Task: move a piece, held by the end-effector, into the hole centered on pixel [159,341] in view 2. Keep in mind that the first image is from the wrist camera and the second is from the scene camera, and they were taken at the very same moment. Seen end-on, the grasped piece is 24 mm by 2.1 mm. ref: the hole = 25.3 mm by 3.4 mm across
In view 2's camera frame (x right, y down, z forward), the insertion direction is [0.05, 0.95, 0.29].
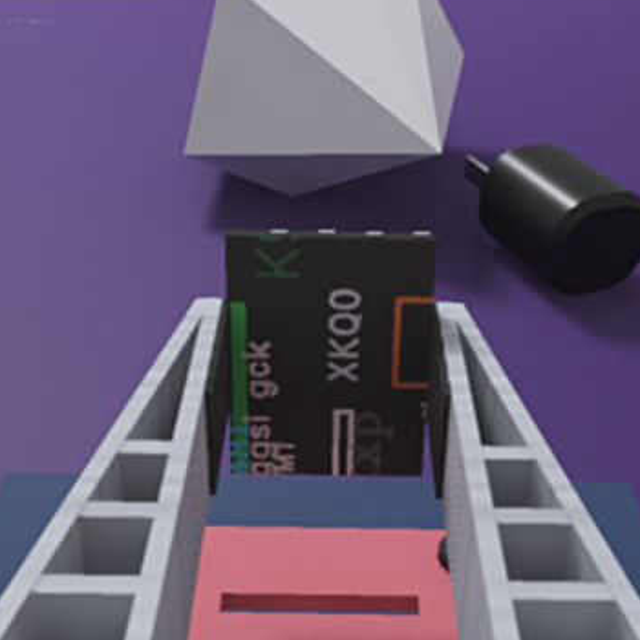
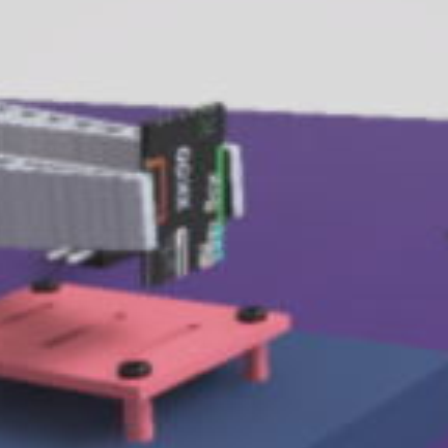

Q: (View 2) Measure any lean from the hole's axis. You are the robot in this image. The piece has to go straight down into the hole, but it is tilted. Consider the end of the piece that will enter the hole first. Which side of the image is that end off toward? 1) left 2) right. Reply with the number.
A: 1
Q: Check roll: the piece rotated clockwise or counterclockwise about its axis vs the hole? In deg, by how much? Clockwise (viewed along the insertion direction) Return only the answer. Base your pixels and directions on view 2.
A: 0°
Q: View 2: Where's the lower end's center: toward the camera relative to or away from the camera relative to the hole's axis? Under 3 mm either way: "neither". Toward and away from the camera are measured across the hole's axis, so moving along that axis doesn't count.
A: Toward
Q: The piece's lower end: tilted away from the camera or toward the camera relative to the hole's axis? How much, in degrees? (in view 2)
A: Away, 3°
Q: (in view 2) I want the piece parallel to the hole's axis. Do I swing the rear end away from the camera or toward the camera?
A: Away
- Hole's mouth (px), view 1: (319, 603)
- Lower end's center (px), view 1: (326, 471)
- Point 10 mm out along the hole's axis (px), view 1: (320, 544)
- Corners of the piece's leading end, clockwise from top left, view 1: (232, 465), (421, 468), (422, 477), (230, 474)
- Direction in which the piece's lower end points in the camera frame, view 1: [-0.02, 0.91, 0.41]
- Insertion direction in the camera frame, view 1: [-0.02, 0.87, 0.49]
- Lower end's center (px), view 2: (183, 273)
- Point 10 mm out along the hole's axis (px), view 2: (155, 293)
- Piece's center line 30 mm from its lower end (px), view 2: (184, 123)
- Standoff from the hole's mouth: 0.0152 m
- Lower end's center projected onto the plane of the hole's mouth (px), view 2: (188, 346)
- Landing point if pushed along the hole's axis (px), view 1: (324, 561)
